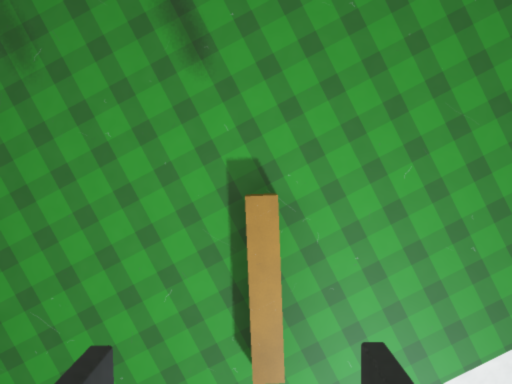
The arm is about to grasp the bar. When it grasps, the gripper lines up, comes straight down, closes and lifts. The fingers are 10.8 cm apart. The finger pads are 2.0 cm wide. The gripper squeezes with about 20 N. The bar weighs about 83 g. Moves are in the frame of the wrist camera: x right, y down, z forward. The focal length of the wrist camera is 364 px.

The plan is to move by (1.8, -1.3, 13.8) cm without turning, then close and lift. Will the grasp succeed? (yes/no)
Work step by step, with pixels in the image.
Open fingertips: (201, 271) and (333, 270)
Their height above the table: 0.7 cm
Way in: clear.
The fingers overlap it by 1.8 cm from their tips.
Width at the pads: 2.4 cm
Once gripped, the pads press on it head-on.
Weight: about 83 g
Center of mass: (264, 285), 1.1 cm horizontally from the middle of where it's gripped
The pads can hold that.
Answer: yes
